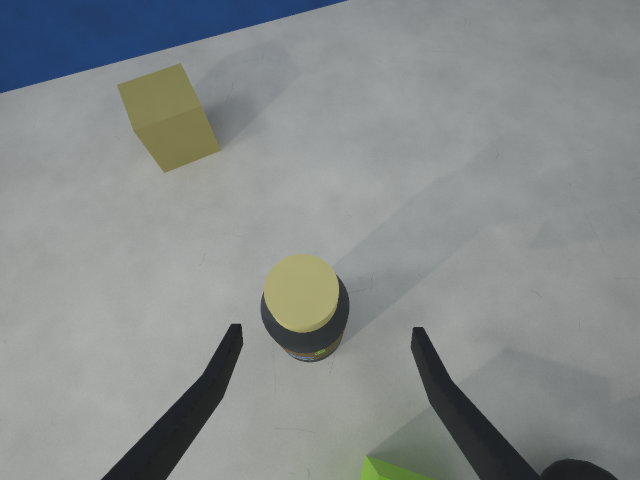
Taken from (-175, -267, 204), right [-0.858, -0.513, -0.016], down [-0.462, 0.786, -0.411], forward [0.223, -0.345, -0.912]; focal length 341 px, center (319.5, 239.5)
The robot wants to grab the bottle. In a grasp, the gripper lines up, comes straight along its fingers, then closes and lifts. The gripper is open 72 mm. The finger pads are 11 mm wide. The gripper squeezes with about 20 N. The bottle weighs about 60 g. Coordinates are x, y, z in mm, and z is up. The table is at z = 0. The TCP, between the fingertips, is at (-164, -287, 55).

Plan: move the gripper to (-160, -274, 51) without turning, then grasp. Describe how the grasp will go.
A finger catches its edge, and pushes it aside.
